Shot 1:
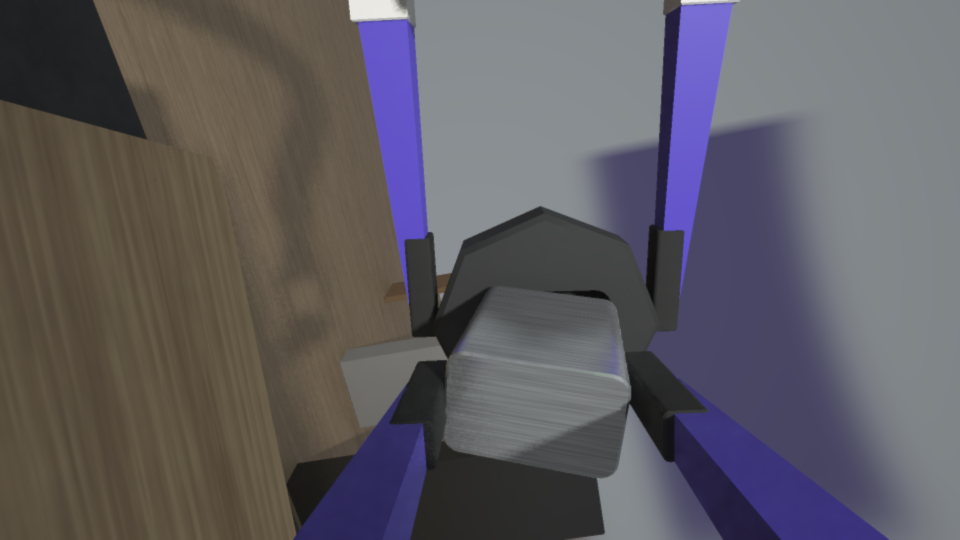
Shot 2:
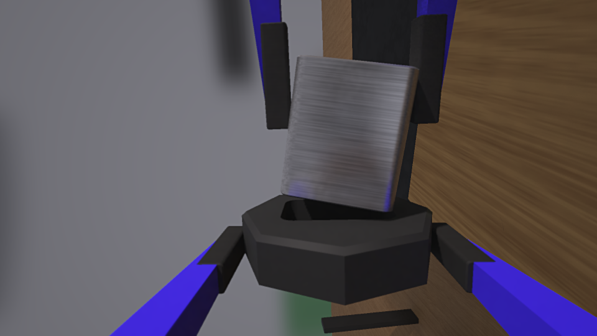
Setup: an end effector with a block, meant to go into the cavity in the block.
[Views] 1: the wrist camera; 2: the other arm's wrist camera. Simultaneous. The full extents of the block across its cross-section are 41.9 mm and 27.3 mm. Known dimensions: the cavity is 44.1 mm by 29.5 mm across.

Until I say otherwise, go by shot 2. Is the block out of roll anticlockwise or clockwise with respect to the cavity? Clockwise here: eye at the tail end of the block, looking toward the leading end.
Clockwise
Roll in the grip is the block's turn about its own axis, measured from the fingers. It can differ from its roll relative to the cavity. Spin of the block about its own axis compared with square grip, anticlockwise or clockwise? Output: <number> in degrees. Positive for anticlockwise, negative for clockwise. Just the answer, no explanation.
-8
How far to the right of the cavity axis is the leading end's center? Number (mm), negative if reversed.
0
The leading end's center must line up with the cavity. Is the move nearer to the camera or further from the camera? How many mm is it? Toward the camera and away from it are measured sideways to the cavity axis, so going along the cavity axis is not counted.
Further, 3 mm
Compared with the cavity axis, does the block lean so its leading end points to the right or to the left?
Left
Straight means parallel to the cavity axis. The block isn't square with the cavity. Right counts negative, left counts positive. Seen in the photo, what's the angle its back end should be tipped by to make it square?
10°
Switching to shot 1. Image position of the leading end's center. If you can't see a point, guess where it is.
(546, 331)
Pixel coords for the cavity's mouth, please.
(544, 332)
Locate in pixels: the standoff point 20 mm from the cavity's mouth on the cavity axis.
(550, 359)
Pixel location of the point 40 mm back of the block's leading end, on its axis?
(535, 394)
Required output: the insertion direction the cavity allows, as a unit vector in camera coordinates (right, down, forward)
[0.03, -0.28, 0.96]
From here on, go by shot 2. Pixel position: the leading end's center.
(335, 195)
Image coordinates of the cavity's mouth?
(335, 208)
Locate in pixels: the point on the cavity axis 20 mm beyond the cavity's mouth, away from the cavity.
(335, 160)
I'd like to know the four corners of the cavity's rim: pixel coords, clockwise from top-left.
(286, 199), (382, 197), (399, 218), (278, 221)
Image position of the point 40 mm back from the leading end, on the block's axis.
(351, 94)
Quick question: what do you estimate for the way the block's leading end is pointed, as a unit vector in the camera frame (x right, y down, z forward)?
[-0.13, 0.98, 0.17]
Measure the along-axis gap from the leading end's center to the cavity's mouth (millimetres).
6 mm
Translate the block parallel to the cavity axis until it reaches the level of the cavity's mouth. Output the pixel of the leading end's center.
(336, 210)
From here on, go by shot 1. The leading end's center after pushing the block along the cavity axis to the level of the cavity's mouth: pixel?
(544, 324)
